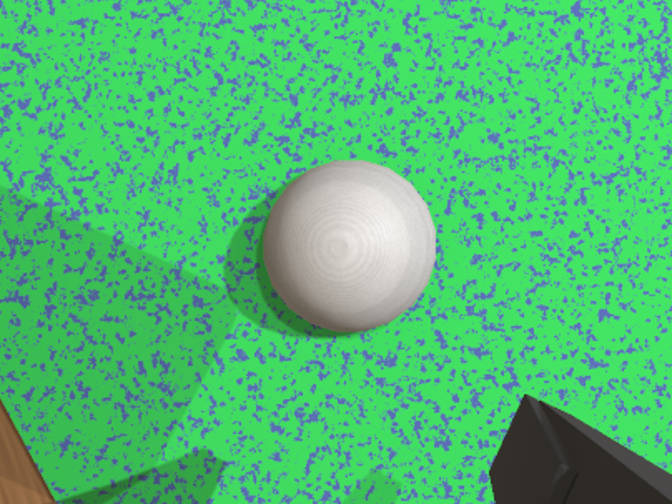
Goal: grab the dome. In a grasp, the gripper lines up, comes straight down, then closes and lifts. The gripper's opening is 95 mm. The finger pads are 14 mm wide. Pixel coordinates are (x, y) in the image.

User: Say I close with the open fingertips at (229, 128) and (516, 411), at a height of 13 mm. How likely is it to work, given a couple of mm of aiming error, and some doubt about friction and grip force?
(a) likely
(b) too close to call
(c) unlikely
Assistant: b
